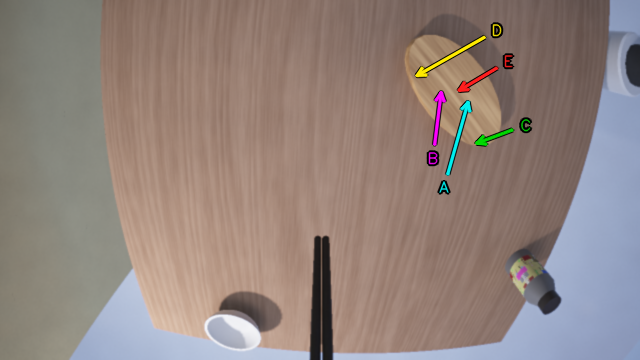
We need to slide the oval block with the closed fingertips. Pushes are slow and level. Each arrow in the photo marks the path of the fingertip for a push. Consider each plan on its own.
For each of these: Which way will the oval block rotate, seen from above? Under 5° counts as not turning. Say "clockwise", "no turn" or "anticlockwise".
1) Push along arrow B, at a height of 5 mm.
clockwise
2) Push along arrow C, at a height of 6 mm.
clockwise
